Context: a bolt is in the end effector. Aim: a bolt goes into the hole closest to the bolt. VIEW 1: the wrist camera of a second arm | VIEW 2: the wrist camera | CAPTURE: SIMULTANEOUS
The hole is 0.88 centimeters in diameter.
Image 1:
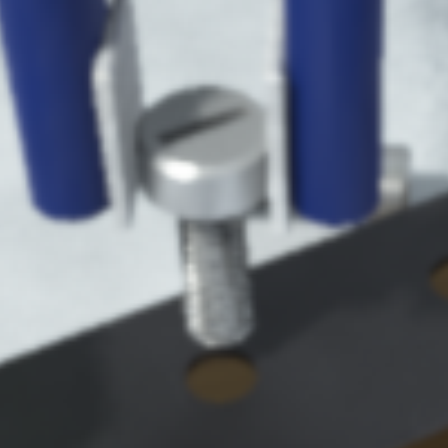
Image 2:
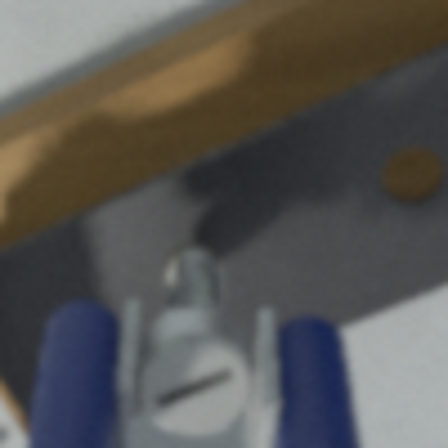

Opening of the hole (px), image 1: (221,374)
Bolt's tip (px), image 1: (220,322)
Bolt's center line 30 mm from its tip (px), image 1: (203,129)
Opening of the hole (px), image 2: (195,271)
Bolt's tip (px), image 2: (196,271)
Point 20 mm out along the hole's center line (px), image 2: (194,342)
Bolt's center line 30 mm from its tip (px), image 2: (194,385)
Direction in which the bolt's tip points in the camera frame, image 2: [0.02, -0.53, 0.85]
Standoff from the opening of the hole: 5.8 mm
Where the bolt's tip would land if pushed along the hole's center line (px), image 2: (196,252)
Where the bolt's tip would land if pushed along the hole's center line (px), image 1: (222,355)

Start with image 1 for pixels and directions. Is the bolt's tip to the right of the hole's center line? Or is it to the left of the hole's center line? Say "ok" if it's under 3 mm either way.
ok

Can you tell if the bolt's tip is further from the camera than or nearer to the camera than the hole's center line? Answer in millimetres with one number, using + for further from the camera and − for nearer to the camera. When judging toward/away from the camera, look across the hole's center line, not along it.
3.2

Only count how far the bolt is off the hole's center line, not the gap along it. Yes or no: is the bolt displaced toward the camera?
No

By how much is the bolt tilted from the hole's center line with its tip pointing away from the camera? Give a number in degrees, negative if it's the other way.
0
